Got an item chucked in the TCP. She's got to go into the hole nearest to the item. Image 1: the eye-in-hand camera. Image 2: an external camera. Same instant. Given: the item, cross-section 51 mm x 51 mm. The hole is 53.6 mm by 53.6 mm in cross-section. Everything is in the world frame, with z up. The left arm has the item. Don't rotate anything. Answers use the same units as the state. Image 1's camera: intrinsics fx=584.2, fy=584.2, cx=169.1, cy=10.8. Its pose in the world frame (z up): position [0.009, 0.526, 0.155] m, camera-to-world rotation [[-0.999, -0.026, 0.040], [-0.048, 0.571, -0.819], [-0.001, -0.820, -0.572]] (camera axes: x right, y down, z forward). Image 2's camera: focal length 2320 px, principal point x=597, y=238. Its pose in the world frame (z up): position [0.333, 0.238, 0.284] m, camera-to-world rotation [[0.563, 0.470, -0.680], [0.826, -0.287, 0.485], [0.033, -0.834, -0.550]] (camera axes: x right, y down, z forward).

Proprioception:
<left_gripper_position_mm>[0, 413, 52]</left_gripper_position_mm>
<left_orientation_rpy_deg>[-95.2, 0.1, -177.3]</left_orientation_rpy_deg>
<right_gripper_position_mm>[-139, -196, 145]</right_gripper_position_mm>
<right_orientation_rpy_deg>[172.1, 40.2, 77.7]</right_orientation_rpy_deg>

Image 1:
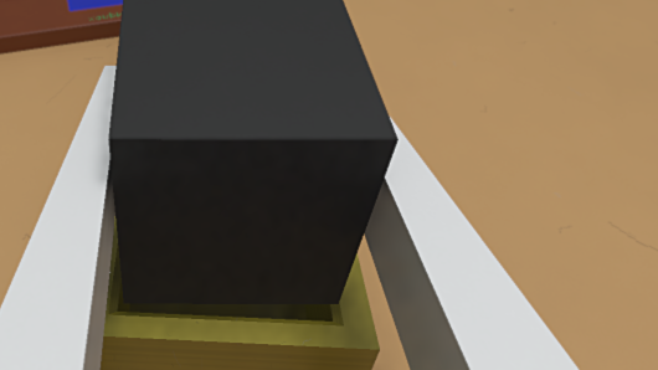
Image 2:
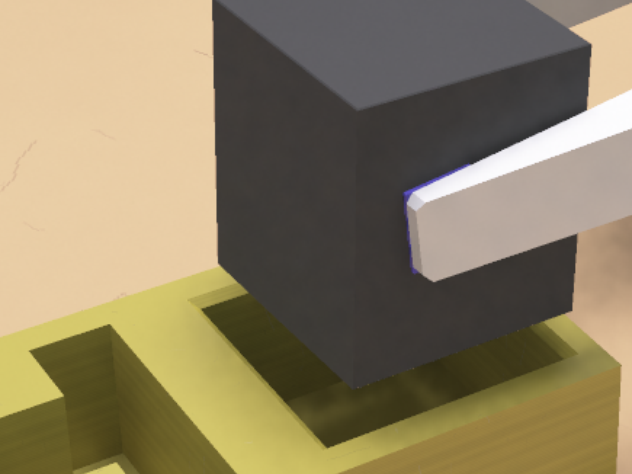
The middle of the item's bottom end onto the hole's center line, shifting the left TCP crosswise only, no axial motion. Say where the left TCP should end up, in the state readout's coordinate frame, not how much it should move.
[0, 410, 52]
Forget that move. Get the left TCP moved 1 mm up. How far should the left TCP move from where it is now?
[0, 0, 1]
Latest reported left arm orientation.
[-95.2, 0.1, -177.3]
